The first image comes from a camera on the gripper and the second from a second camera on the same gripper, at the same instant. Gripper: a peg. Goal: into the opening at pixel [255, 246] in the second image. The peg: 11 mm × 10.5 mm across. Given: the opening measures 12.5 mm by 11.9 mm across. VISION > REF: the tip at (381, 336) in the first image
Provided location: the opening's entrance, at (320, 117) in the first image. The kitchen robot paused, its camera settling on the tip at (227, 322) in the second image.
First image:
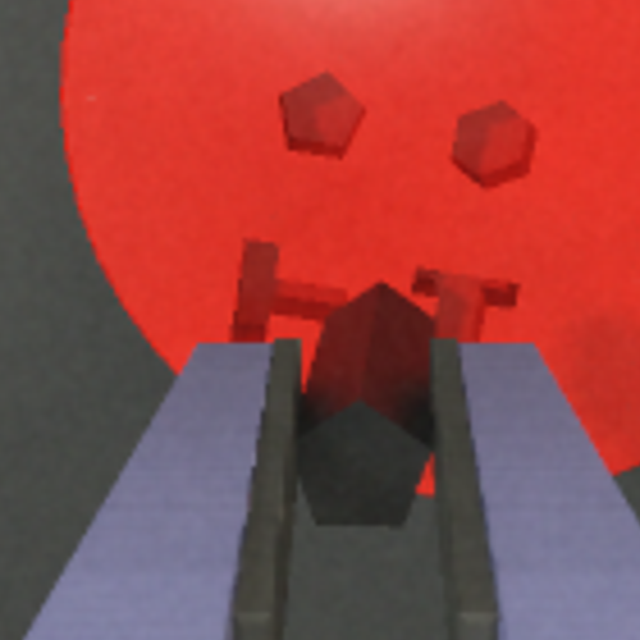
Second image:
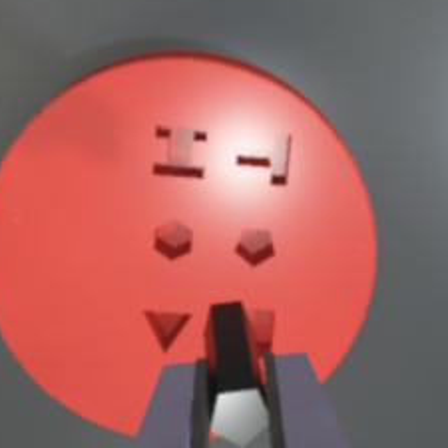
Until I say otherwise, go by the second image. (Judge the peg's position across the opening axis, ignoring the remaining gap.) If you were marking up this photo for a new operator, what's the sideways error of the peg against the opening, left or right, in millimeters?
Left, 7.5 mm

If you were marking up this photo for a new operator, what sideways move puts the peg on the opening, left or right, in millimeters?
Right, 7.5 mm

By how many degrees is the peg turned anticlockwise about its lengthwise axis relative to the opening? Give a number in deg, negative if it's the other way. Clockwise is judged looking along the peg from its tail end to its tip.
10

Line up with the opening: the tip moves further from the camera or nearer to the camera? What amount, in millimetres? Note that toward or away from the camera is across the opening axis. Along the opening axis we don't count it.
Further, 10.3 mm

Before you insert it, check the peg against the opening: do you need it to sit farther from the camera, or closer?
Farther

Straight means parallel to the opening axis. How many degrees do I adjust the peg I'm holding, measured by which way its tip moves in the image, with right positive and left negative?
5°
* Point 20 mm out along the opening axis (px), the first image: (317, 148)
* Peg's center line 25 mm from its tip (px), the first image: (363, 444)
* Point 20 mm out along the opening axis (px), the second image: (257, 281)
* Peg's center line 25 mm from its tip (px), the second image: (237, 399)
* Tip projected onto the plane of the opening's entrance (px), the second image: (228, 213)
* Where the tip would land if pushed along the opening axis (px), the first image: (370, 192)
